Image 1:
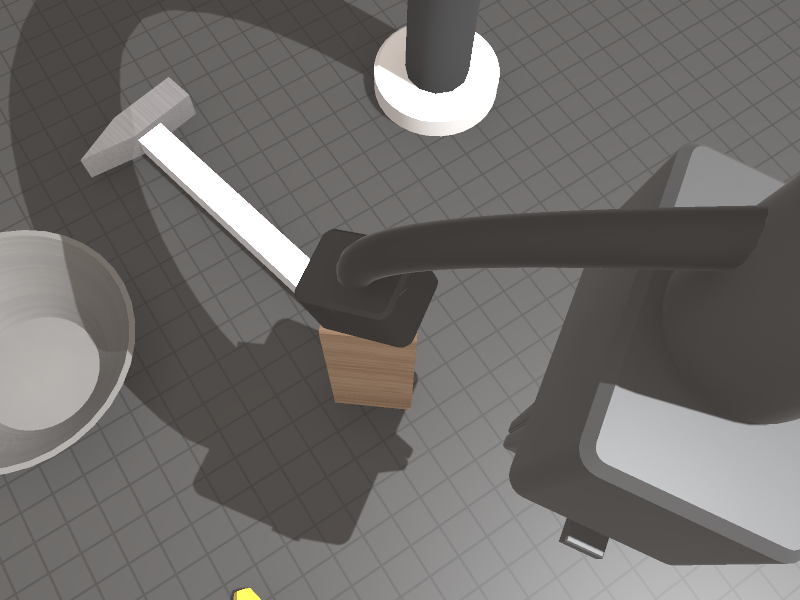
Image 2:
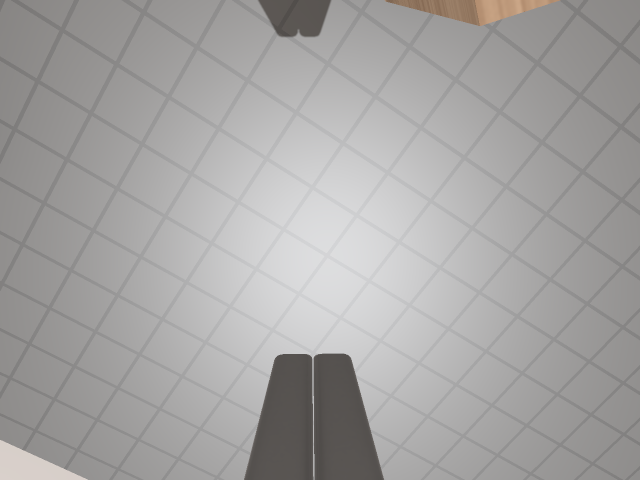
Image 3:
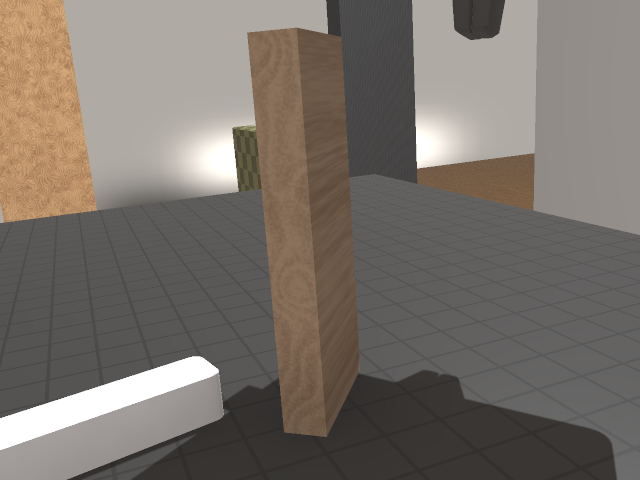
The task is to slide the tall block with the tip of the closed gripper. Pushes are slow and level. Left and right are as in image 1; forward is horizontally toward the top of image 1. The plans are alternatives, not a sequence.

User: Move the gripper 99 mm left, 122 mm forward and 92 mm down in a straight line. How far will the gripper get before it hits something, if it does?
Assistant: About 72 mm

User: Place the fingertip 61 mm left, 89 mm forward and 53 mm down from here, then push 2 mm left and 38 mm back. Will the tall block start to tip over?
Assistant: Yes.
